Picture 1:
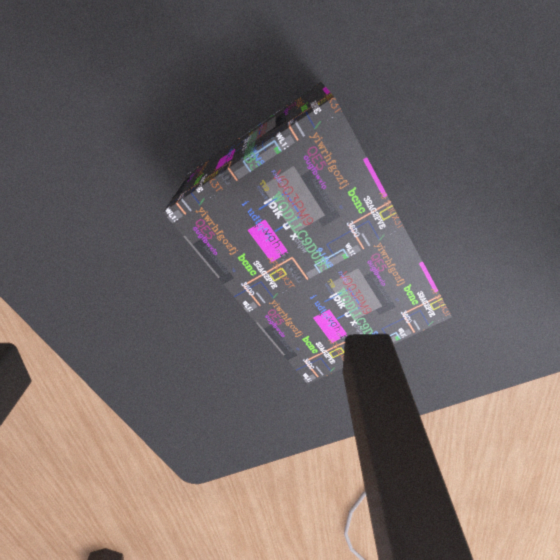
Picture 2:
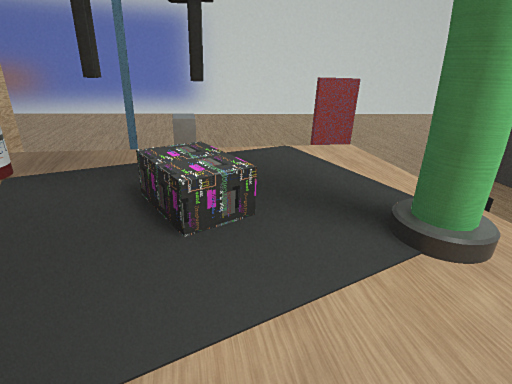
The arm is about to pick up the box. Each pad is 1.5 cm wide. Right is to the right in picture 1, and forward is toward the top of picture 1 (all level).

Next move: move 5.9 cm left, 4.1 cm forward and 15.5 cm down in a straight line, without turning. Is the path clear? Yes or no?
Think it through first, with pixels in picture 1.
Path of the gripper's tip: (183, 359) to (120, 109)
Height above the table: 12.9 cm to -2.6 cm
After 8.4 cm, a finger hits the box at (251, 208).
Answer: No
